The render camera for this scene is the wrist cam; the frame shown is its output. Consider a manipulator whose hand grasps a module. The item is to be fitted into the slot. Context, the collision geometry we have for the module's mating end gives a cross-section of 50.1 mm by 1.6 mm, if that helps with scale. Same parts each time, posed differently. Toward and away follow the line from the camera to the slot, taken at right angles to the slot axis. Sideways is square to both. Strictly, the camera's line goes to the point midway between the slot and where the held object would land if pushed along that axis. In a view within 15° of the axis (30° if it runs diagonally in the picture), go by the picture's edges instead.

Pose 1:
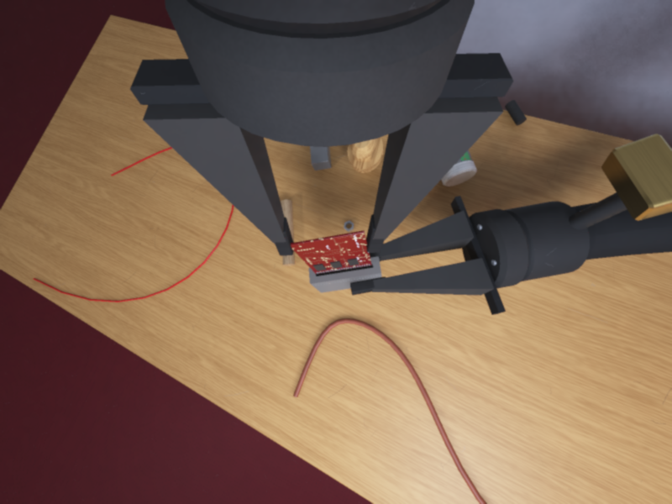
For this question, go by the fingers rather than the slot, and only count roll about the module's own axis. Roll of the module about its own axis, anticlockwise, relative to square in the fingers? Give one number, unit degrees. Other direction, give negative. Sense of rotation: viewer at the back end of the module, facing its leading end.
4

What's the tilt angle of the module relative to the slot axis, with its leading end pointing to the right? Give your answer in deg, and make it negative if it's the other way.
0

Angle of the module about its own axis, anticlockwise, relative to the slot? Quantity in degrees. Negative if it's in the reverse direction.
0

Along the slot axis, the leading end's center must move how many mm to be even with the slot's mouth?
Unclear at this size: roughly 0 to 17 mm. A closer look would help.

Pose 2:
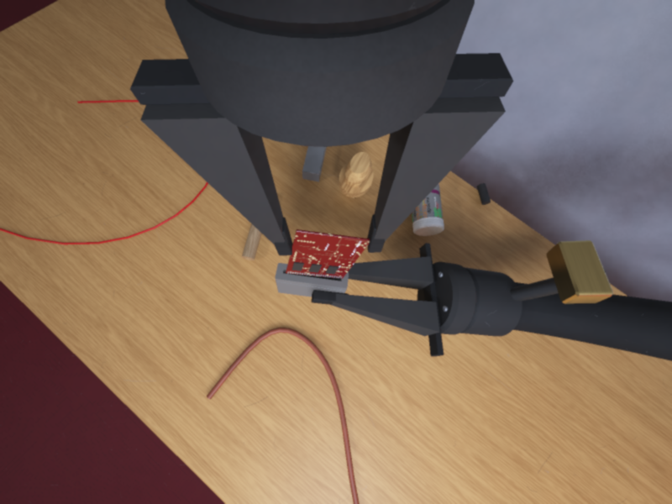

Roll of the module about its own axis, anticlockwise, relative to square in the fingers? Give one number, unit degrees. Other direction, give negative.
-2

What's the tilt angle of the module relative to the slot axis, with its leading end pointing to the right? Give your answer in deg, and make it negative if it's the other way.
-8

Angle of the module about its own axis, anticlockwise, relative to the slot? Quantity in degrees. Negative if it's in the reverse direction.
6
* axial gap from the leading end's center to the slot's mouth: 5.5 mm

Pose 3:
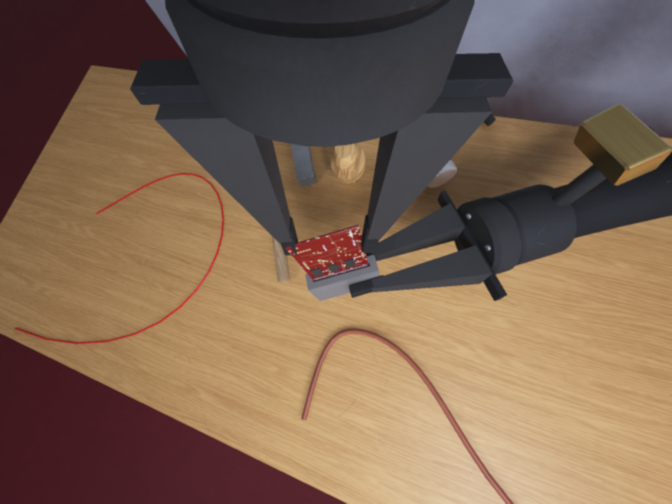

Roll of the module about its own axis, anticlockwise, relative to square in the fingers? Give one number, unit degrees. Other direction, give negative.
10

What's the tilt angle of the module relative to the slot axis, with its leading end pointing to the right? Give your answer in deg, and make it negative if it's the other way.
0

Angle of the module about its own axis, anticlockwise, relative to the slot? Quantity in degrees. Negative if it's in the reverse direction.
0
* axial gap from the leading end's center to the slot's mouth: 0.4 mm

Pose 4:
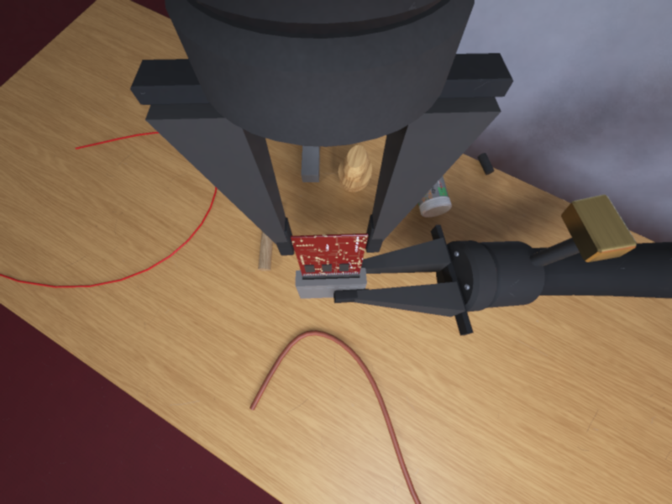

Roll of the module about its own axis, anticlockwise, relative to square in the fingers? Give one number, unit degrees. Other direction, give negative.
0

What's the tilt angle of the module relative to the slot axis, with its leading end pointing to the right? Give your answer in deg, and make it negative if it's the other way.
0

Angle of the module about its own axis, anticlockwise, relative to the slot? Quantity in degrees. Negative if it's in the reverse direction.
0

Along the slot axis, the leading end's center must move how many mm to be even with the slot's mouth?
Unclear at this size: roughly 0 to 23 mm. A closer look would help.
